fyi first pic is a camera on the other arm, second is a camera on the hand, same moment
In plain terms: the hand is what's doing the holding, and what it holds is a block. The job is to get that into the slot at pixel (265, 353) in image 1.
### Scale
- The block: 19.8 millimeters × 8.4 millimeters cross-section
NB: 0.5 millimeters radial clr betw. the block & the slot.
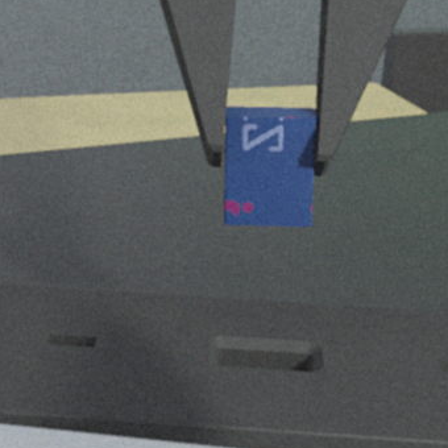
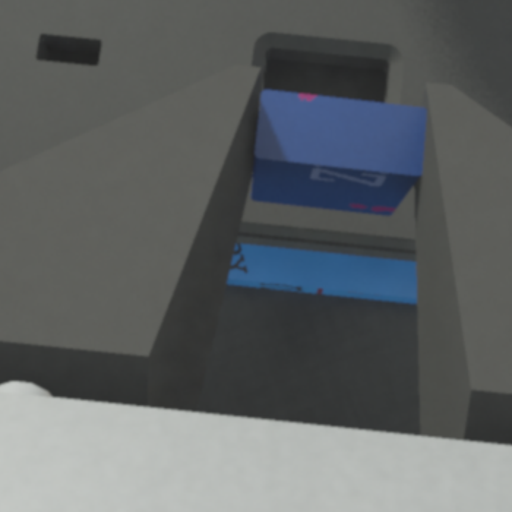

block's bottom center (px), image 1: (267, 219)
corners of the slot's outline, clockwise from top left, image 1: (218, 339), (312, 345), (314, 367), (217, 361)
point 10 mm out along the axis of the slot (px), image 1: (268, 312)
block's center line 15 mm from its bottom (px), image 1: (269, 157)
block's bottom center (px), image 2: (324, 179)
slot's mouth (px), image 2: (326, 76)
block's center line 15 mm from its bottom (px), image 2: (333, 153)
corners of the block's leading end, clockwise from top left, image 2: (257, 142), (397, 158), (392, 216), (250, 200)
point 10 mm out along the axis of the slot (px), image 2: (329, 56)
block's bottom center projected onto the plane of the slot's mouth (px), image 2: (318, 210)
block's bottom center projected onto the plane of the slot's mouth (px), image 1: (261, 306)

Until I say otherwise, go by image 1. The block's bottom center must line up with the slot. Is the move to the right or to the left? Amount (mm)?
2 mm right

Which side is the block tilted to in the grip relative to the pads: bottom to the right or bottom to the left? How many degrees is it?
4° right

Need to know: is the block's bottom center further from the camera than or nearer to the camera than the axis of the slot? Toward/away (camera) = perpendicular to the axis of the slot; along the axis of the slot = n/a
further

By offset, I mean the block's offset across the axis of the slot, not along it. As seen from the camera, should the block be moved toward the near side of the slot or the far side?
near
